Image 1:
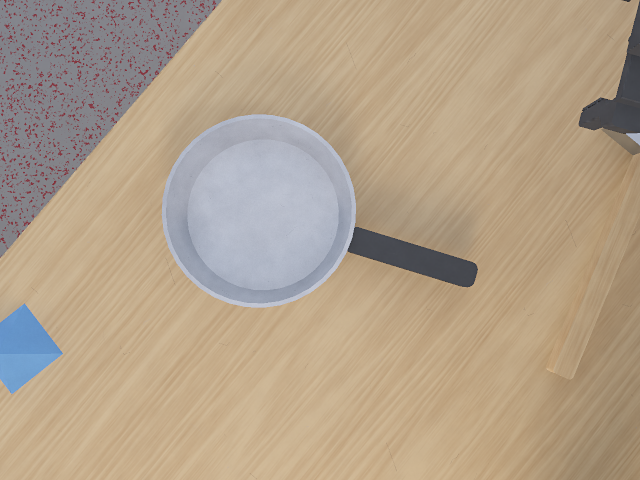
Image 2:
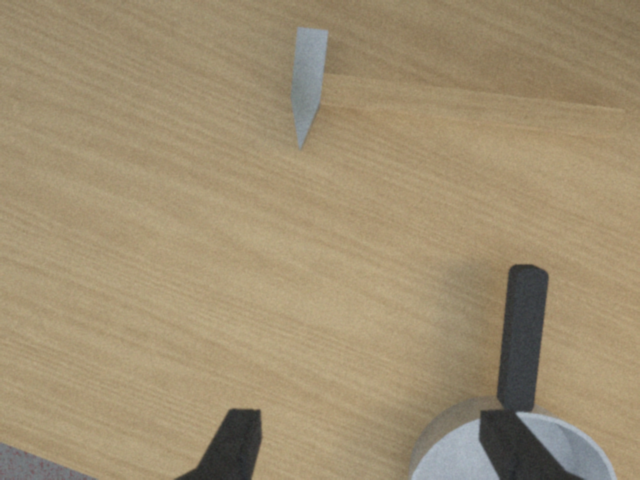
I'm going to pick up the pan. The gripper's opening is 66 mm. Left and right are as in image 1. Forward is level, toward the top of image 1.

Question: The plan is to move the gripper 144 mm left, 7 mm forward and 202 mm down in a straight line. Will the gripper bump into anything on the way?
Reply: Yes
